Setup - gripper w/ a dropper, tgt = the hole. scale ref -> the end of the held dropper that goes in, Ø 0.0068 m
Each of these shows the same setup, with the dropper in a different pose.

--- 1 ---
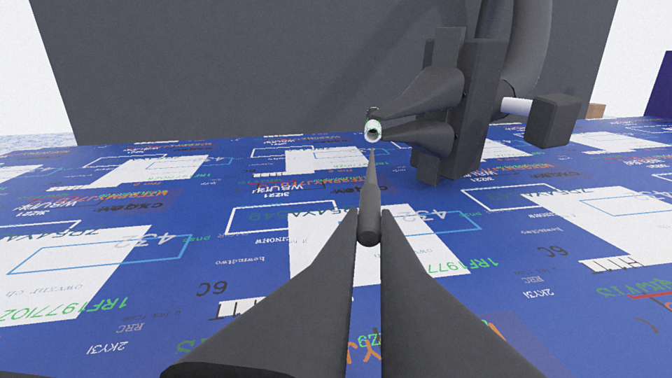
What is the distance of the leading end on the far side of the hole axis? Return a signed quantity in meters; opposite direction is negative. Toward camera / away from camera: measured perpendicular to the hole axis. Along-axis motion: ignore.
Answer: 0.0000
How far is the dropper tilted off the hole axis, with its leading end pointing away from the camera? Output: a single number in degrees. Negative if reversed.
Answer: 0
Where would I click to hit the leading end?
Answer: (372, 148)
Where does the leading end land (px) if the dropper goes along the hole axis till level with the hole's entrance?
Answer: (372, 134)
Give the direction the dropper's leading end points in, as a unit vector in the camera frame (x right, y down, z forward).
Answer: [0.13, -0.47, 0.87]

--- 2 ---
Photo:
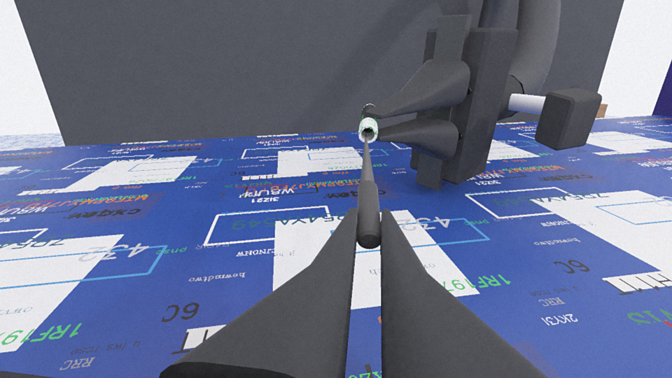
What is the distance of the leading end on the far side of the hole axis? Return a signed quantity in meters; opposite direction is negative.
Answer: 0.0014
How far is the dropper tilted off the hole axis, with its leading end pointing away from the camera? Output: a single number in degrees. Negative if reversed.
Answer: -4
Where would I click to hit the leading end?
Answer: (365, 139)
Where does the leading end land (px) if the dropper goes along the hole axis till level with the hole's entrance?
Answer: (366, 136)
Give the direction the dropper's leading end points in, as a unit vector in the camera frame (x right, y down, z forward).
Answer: [0.08, -0.54, 0.84]

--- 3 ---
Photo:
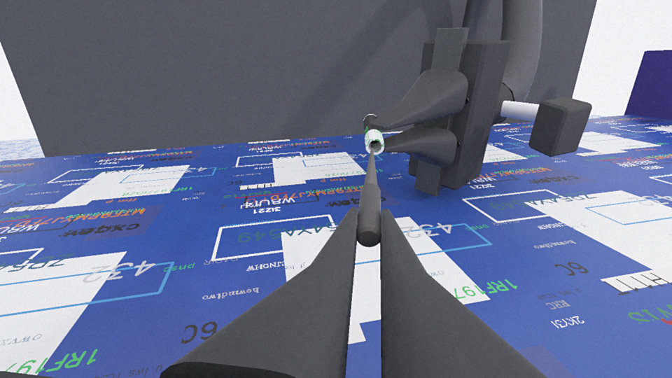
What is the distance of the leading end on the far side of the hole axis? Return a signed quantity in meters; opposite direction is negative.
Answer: -0.0006
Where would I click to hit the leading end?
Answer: (372, 148)
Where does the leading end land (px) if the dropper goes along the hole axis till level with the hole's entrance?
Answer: (371, 146)
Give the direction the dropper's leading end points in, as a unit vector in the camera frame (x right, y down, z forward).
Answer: [0.13, -0.47, 0.87]

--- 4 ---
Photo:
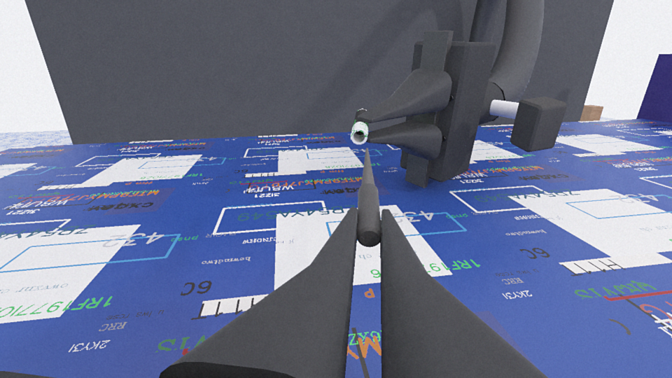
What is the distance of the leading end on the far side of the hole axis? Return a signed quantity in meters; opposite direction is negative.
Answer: -0.0021
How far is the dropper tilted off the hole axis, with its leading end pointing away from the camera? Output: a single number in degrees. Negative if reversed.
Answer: 0
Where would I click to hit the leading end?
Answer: (367, 148)
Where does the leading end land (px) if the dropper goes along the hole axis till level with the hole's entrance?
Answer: (368, 134)
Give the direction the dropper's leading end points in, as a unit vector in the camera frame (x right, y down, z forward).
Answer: [0.10, -0.47, 0.88]

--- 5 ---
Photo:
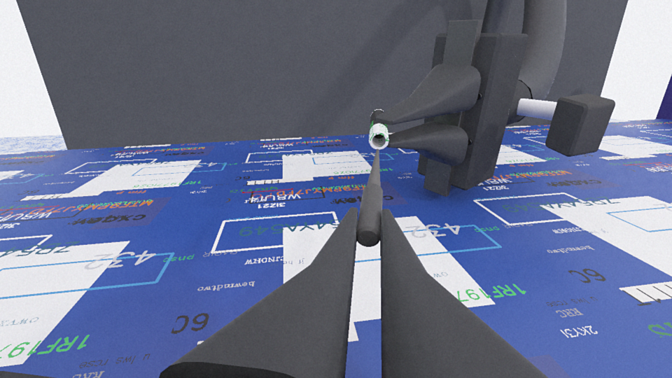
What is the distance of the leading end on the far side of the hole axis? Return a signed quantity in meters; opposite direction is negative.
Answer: 0.0053
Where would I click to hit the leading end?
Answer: (377, 149)
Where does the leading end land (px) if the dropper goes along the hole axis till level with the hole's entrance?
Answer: (377, 149)
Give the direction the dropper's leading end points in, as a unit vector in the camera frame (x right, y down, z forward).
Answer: [0.17, -0.46, 0.87]

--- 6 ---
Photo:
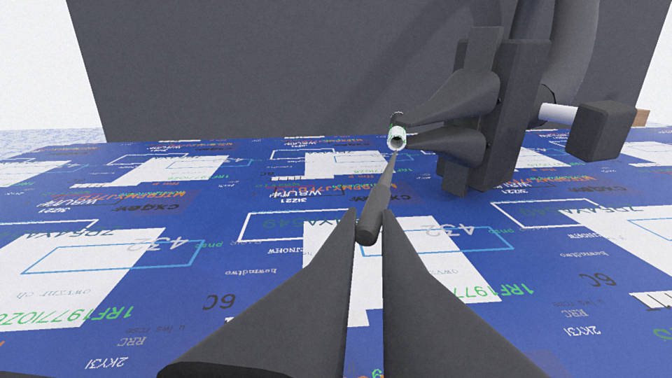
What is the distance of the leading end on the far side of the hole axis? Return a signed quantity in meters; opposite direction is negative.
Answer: 0.0006
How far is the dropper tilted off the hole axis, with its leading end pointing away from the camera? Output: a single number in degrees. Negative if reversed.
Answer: 0
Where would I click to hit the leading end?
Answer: (396, 150)
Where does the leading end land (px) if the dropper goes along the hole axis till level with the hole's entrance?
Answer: (396, 143)
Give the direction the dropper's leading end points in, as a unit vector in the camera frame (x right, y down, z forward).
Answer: [0.30, -0.45, 0.84]

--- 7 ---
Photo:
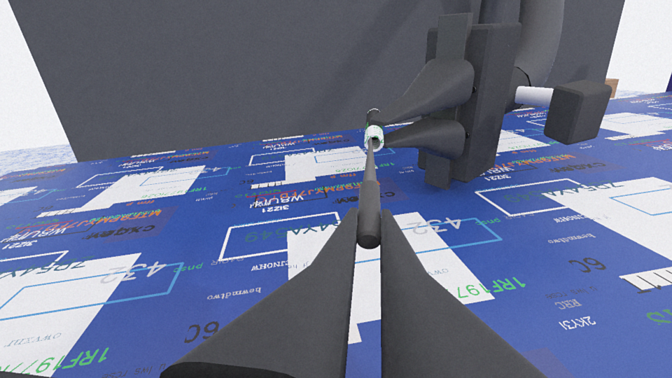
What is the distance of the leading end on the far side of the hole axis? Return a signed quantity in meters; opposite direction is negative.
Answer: -0.0041
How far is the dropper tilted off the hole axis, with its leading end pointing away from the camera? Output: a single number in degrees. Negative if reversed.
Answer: -3
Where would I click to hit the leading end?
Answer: (370, 138)
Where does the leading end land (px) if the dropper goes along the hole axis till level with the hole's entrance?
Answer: (370, 136)
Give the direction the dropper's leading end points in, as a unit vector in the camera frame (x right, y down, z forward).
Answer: [0.12, -0.54, 0.83]

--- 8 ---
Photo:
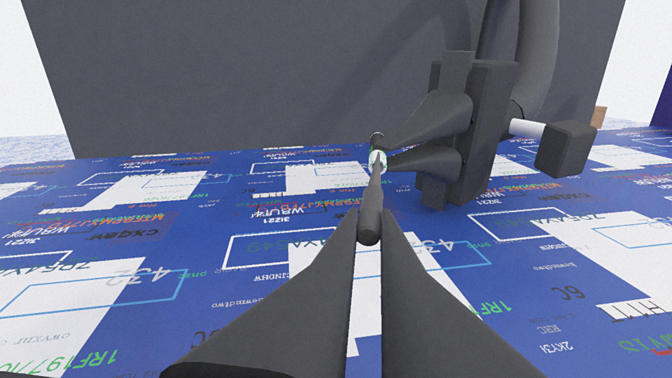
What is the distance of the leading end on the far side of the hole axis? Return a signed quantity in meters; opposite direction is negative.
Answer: -0.0130
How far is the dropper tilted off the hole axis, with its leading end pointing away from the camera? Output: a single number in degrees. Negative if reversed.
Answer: 2
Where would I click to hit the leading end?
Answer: (378, 152)
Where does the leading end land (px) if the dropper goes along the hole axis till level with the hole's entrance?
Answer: (378, 148)
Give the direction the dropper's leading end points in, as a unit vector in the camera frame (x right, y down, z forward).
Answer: [0.18, -0.44, 0.88]
